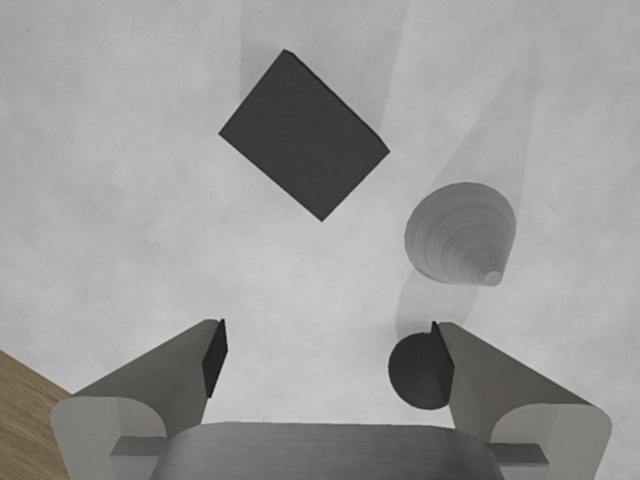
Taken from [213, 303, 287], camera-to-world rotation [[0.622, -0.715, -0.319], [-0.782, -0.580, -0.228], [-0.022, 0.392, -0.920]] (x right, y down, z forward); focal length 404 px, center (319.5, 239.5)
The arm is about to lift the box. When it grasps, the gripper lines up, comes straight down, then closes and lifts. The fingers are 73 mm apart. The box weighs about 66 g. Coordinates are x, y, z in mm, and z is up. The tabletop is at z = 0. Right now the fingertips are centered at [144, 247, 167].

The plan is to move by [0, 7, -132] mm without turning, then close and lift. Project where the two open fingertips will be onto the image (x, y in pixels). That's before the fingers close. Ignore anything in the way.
[263, 207] and [375, 208]

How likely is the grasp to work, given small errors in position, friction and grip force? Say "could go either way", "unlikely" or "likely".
unlikely

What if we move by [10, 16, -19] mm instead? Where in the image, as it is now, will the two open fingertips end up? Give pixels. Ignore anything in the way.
[217, 266] and [407, 267]

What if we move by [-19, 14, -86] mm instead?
[223, 251] and [352, 252]
